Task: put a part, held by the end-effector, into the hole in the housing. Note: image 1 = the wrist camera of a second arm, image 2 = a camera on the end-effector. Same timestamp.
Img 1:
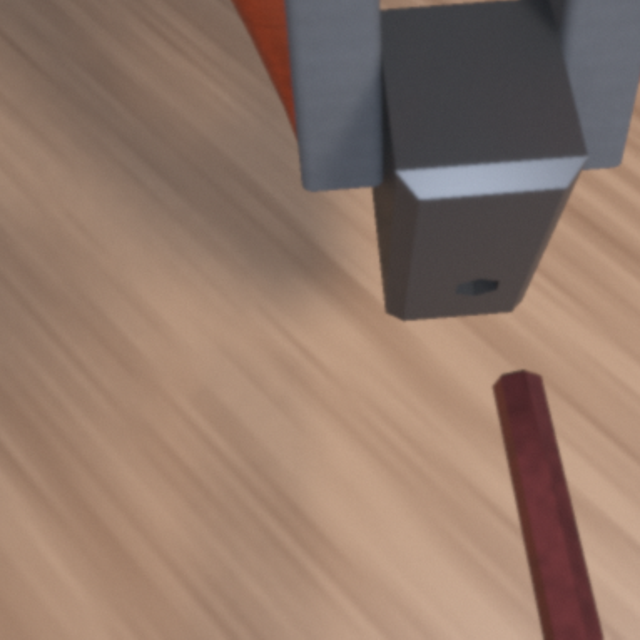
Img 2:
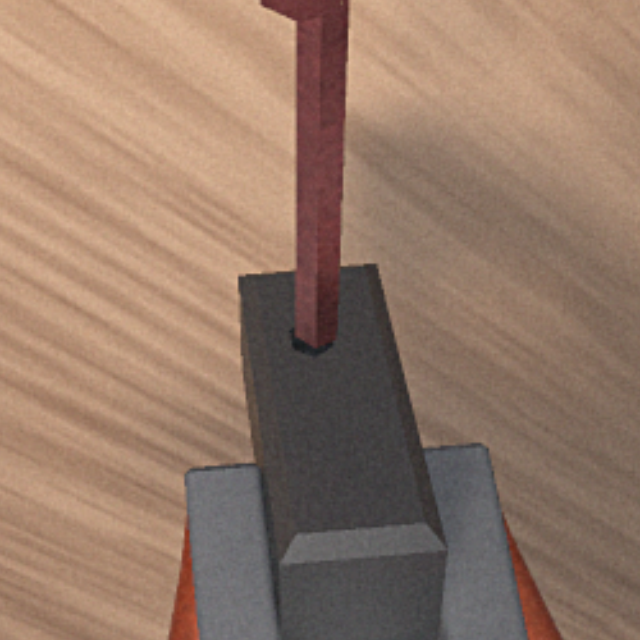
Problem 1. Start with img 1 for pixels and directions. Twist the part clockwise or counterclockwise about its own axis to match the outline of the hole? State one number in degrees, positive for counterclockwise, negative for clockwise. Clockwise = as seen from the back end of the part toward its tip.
12
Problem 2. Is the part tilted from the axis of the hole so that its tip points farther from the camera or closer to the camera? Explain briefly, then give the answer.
If it were straight, the part would be seen about 76° from end-on
It's seen about 69° from end-on
Its back end leans 76 - 69 = 7° closer to the camera, so its tip points farther from the camera
Final answer: farther
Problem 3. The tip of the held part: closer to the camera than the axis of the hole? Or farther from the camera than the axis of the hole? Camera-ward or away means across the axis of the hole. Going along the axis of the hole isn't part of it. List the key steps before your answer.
Img 1: tip at [516, 378], hole at [477, 287]
Img 2: tip at [316, 328], hole at [311, 337]
Let g be the gap along the axis, d the offset away from img 1's camera, and s the offset to the right in img 1
s ≈ 1.9 mm
In img 1 it looks 7.3 mm out along the axis: 0.94 g + 0.34 d = 7.3
In img 2 it looks 0.8 mm out along the axis: 0.61 g + 0.74 d - 0.26 s = 0.8
Solving: g = 10.2 mm, d = -6.6 mm
Final answer: closer
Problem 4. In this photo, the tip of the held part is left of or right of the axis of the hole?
right
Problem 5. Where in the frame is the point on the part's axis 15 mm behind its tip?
[561, 587]
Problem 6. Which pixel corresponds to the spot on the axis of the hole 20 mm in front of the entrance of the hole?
[516, 525]
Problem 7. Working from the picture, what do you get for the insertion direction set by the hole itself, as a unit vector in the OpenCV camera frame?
[-0.08, -0.87, 0.49]
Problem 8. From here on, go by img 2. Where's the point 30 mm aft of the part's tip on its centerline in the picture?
[321, 96]
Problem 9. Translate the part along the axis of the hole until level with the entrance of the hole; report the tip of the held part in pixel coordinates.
[316, 402]
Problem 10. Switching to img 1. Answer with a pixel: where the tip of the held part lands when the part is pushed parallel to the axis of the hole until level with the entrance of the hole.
[494, 257]
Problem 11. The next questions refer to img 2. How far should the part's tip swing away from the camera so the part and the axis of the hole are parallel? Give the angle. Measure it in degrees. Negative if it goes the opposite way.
-7
